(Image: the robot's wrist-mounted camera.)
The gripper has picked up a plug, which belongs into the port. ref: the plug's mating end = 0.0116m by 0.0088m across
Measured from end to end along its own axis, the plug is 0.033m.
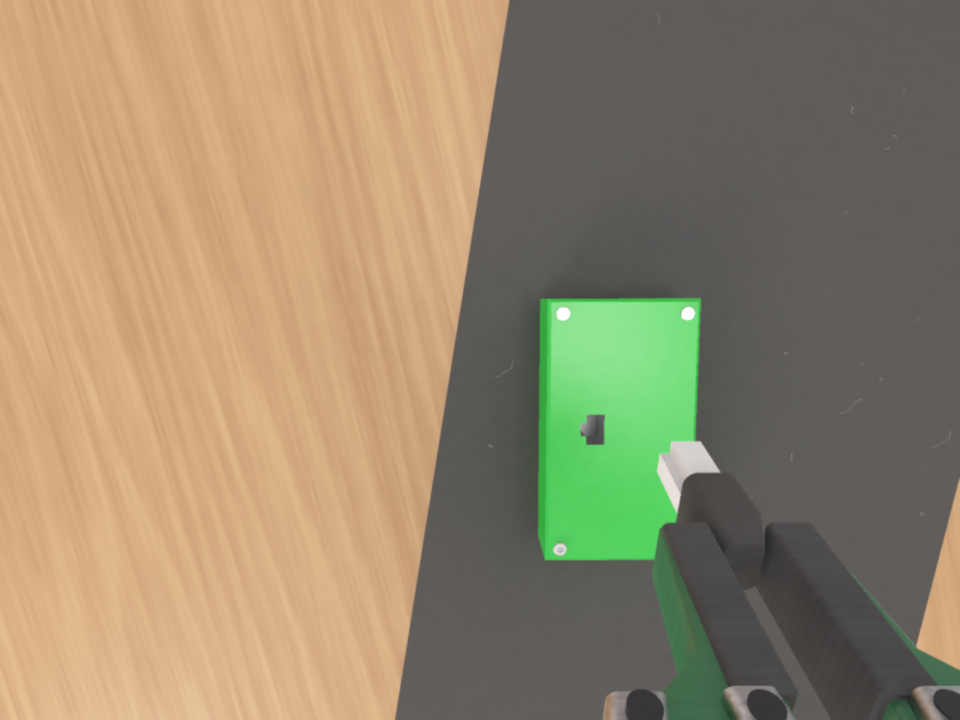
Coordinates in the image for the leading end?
[681, 462]
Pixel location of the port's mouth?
[595, 429]
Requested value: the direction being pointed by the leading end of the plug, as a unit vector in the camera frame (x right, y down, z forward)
[0.00, -0.41, 0.91]
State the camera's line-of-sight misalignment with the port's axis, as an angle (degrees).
18
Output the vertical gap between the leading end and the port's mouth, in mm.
86
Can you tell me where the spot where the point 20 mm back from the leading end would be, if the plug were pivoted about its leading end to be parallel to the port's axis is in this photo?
[718, 490]
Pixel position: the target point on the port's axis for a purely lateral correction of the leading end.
[673, 513]
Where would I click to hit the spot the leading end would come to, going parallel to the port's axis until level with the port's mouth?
[600, 398]
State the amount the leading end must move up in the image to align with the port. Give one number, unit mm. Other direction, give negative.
-12
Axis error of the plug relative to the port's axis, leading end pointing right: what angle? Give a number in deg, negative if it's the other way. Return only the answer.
+1
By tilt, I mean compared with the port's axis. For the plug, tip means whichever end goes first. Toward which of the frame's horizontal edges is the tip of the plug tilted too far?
Toward the top edge
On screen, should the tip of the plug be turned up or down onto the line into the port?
down
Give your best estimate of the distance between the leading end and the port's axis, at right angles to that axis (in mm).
12
